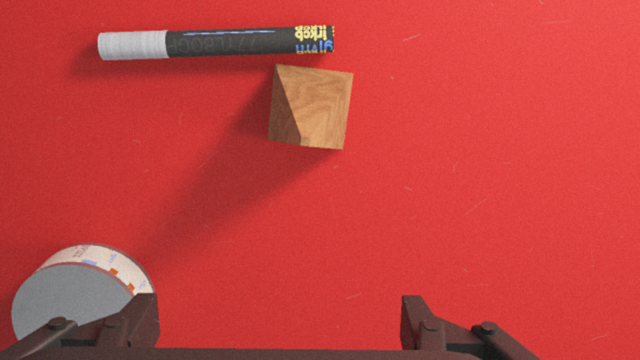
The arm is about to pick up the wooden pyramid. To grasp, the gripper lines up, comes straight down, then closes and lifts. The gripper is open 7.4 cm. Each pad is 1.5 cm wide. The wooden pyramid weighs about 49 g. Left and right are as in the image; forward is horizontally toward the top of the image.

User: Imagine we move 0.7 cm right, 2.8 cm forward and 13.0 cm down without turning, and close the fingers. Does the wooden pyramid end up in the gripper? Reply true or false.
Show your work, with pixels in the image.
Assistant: Open fingertips: (237, 131) and (383, 132)
Their height above the table: 8.0 cm
Way in: clear.
The fingers overlap it by 1.1 cm from their tips.
Width at the pads: 1.0 cm
Once gripped, the pads press on it about 15° from head-on.
Weight: about 49 g
Center of mass: (308, 115), 0.0 cm horizontally from the middle of where it's gripped
The pads can hold that.
Answer: true

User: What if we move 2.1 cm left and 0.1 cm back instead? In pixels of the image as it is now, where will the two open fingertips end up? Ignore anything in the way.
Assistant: (89, 316) and (330, 318)

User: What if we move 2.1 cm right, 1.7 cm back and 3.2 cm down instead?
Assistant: (243, 311) and (444, 313)

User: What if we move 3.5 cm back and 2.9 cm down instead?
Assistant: (188, 355) and (386, 357)

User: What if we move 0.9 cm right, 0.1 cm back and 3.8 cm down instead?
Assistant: (210, 263) and (411, 265)

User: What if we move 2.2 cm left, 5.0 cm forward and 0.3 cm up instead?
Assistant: (59, 159) and (329, 162)

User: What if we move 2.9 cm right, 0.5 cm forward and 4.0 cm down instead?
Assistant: (265, 247) and (465, 248)

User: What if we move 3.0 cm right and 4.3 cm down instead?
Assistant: (269, 254) and (466, 256)

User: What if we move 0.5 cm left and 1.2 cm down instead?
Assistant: (154, 295) and (381, 297)
